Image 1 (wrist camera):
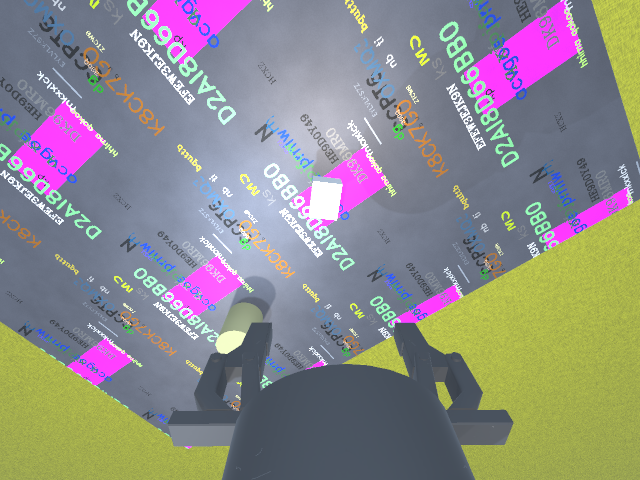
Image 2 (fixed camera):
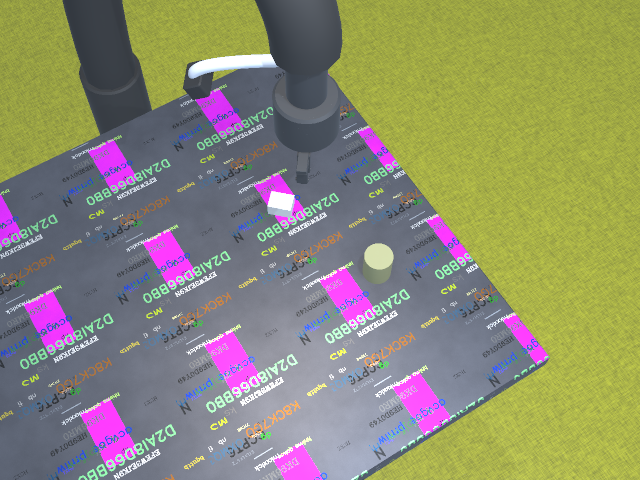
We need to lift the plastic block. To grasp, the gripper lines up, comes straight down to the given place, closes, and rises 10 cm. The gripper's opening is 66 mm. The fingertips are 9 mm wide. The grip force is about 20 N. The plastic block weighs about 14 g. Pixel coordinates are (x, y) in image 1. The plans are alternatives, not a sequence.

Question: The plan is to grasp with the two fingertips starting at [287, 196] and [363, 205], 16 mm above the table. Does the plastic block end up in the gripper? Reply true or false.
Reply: true

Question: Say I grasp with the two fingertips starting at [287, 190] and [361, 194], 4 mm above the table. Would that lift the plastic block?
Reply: Yes.

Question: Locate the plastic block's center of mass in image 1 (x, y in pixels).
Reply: [324, 197]

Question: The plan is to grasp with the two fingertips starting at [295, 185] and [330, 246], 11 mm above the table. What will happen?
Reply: A finger catches its edge, and pushes it aside.

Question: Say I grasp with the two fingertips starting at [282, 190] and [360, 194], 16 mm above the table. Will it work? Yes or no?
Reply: Yes

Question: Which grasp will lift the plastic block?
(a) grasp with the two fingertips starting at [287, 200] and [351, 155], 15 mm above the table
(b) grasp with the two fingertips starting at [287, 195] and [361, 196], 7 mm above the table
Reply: (b)

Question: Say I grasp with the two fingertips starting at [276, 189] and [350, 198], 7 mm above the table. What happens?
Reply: It's held firmly, and lifts cleanly.

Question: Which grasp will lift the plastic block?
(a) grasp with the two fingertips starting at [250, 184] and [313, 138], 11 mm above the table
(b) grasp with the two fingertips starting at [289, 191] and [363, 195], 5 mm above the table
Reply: (b)
